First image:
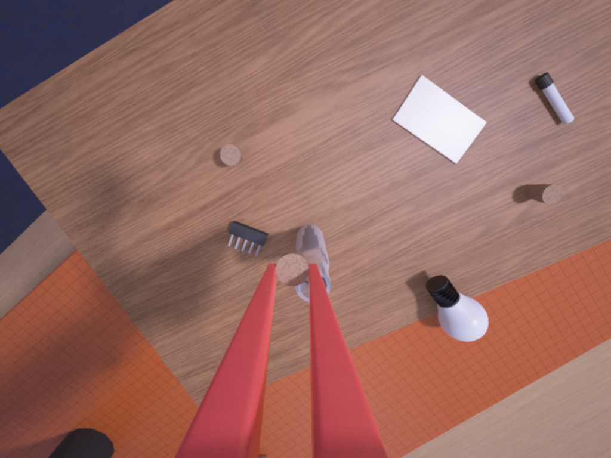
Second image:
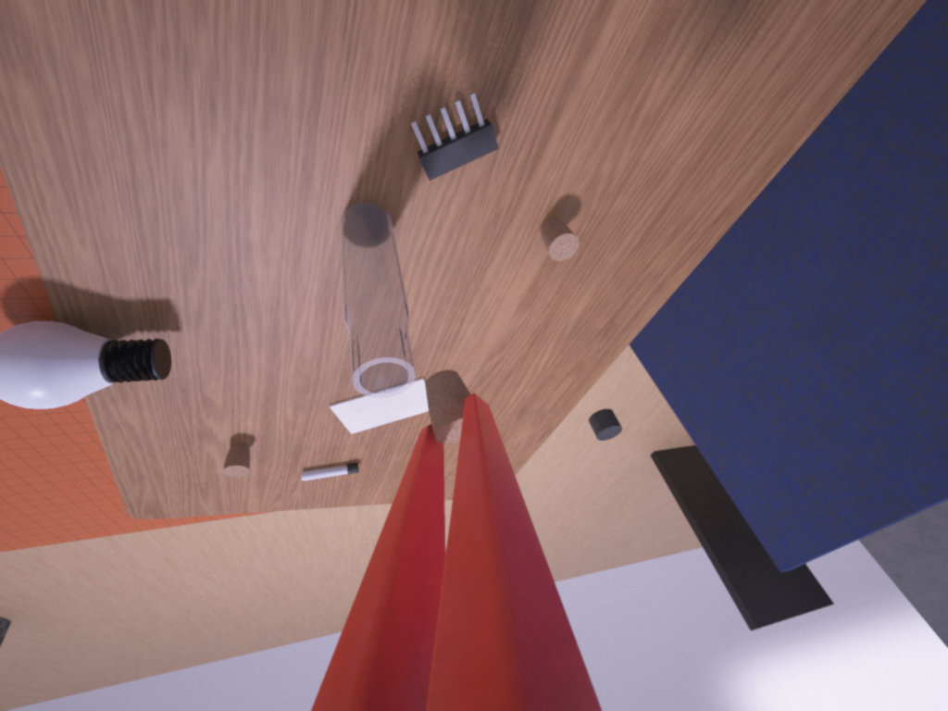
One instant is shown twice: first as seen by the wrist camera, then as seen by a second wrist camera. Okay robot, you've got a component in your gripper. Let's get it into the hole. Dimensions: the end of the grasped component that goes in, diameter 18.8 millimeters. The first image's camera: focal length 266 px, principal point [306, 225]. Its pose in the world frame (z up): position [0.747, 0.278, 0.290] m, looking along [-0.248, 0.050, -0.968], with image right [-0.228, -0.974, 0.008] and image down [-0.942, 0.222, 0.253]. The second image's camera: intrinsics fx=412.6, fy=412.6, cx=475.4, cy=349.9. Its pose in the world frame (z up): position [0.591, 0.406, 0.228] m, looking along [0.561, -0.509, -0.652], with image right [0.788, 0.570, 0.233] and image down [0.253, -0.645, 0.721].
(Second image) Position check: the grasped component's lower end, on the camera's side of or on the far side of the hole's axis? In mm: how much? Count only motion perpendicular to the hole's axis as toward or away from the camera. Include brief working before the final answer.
The second image: leading end at [442, 380], hole at [384, 378]
The first image: leading end at [294, 260], hole at [313, 286]
Let g be the gap along the axis, d the offset away from the second image's camera, and s the offset to the right in the second image
s ≈ 23.0 mm
In the second image it looks 3.8 mm out along the axis: 0.77 g + 0.64 d - 0.06 s = 3.8
In the first image it looks -17.9 mm out along the axis: 0.46 g - 0.63 d - 0.63 s = -17.9
Solving: g = 1.4 mm, d = 6.4 mm
Answer: Far side, 6.4 mm
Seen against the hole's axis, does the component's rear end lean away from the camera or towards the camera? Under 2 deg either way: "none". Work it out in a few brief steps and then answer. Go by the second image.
Leading end at [442, 380]
20 mm back along its center line: [456, 421]
If it were straight, that would be at [451, 419]
The difference has a component of 3.0 px away from the camera
At about 1.38 px/mm, that's 3.0 / 1.38 = 2.2 mm
Its rear end leans asin(2.2 / 20) = 6° that way, so its leading end points towards the camera
Answer: Away
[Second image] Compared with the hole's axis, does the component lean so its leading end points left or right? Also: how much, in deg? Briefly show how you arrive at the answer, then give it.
Leading end at [442, 380]
20 mm back along its center line: [456, 421]
If it were straight, that would be at [451, 419]
The difference has a component of 5.4 px right
At about 2.53 px/mm, that's 5.4 / 2.53 = 2.1 mm
Its rear end leans asin(2.1 / 20) = 6° that way, so its leading end points left
Answer: Left, 6 deg
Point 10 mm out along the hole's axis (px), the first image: [313, 293]
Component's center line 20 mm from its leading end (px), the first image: [292, 268]
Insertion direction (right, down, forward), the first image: [-0.01, -0.25, 0.97]
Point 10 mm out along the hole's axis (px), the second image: [386, 398]
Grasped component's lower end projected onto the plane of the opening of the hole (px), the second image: [441, 378]
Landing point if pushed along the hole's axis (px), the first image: [294, 260]
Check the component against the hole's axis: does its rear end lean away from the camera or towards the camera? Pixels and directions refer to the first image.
Towards
